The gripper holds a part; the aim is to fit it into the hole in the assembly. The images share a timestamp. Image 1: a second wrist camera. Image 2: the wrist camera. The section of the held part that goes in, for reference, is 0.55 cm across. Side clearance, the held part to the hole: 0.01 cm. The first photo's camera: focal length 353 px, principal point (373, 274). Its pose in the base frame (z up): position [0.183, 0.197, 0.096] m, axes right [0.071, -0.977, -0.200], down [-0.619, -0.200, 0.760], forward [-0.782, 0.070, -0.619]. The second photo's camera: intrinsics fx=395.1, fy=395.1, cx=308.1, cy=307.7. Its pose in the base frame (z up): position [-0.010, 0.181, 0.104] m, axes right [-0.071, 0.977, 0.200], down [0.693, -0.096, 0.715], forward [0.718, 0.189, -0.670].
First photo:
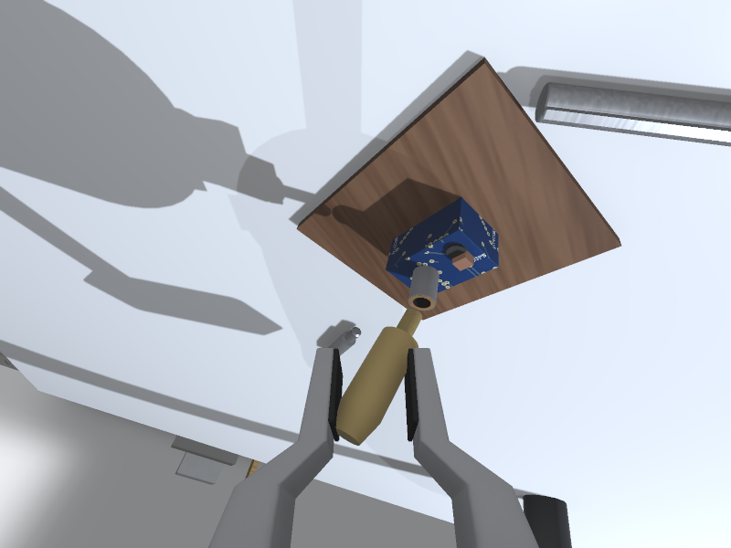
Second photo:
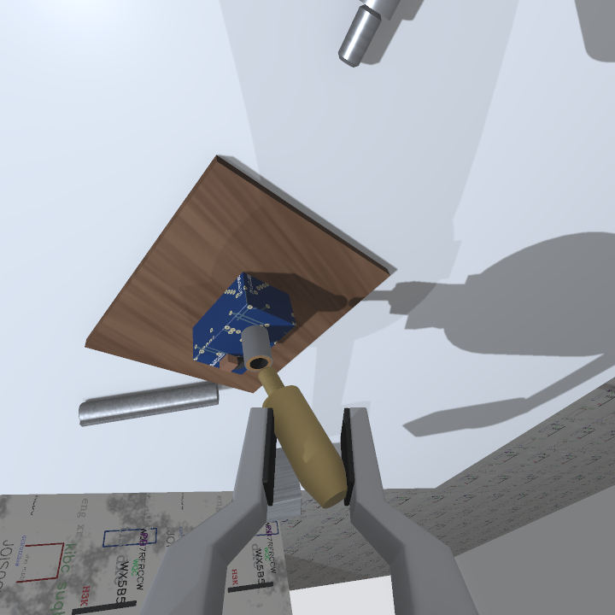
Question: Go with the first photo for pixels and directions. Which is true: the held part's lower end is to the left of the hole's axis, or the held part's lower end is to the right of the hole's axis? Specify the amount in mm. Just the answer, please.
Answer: Left, 2 mm

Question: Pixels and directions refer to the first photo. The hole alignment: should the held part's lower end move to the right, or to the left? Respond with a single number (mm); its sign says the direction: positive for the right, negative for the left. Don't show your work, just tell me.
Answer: +2

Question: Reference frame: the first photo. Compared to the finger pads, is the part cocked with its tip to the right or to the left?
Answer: Right

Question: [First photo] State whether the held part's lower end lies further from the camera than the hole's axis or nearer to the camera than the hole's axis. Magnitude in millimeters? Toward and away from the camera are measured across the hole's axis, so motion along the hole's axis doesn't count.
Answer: 0 mm

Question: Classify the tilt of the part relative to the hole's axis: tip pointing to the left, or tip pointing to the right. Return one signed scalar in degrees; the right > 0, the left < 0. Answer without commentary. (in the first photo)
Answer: +16.9

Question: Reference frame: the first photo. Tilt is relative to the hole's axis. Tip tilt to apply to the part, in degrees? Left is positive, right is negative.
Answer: +16.9°

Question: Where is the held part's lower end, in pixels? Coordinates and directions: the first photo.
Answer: (415, 312)

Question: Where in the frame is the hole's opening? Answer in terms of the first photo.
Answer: (421, 302)

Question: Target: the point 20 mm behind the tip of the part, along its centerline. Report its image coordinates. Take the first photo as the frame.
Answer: (386, 364)

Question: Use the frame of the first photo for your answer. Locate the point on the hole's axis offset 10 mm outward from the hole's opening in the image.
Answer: (418, 329)

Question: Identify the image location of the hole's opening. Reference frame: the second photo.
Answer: (258, 363)

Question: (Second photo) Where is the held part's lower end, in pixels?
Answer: (265, 371)

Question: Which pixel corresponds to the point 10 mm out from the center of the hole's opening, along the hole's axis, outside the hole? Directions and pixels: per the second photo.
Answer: (262, 391)

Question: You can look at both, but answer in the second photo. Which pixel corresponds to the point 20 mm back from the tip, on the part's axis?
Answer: (295, 425)

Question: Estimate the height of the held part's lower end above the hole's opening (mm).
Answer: 4 mm

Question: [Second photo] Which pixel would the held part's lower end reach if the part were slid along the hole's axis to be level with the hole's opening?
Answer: (263, 361)

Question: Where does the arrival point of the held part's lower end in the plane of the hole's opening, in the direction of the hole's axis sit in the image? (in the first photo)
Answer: (416, 302)
